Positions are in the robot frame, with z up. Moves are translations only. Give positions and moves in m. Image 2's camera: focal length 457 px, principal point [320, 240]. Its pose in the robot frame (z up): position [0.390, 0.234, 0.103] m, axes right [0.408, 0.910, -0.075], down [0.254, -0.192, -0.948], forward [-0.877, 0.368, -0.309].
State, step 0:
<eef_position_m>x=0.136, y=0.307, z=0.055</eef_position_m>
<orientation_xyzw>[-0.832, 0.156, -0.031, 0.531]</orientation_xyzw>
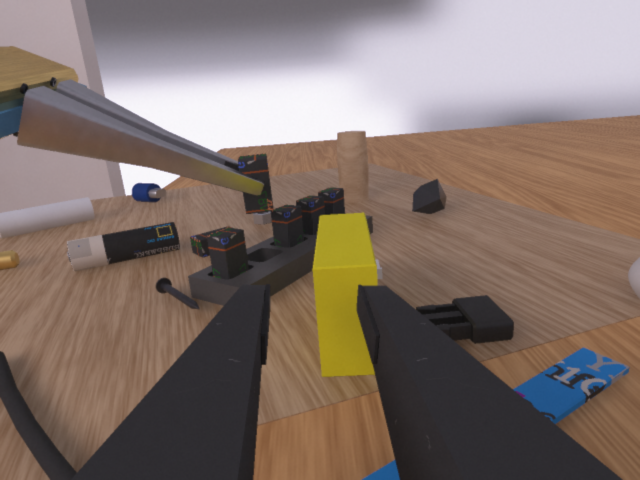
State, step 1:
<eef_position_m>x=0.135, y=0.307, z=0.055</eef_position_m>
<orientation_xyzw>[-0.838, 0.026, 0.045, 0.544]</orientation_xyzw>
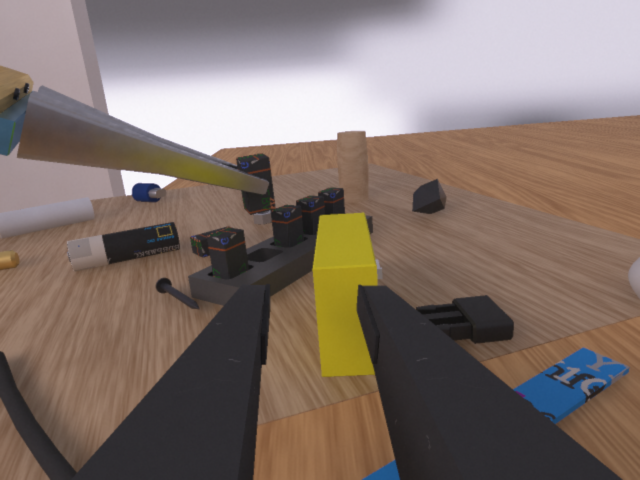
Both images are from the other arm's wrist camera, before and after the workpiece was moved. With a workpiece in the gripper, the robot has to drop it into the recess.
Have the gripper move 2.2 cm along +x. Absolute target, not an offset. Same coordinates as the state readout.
x=0.157, y=0.307, z=0.055
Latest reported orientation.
[-0.838, 0.026, 0.045, 0.544]
